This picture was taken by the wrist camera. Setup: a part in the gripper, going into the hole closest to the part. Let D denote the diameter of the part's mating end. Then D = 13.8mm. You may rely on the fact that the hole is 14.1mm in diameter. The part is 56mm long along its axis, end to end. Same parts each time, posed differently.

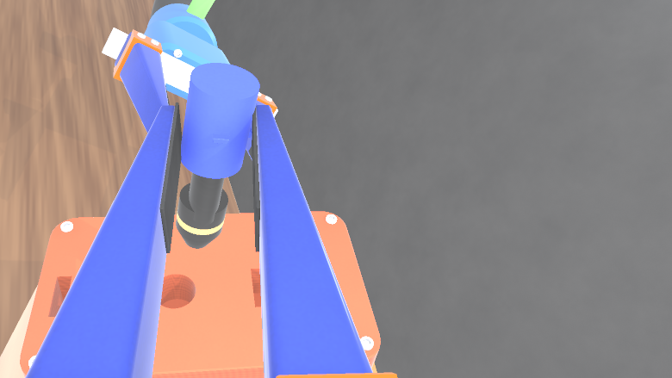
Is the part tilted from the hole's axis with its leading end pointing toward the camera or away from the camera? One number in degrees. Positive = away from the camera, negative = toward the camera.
-1
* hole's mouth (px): (174, 290)

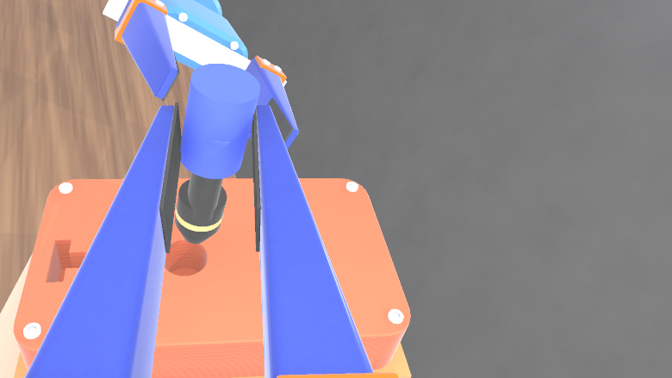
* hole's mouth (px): (184, 257)
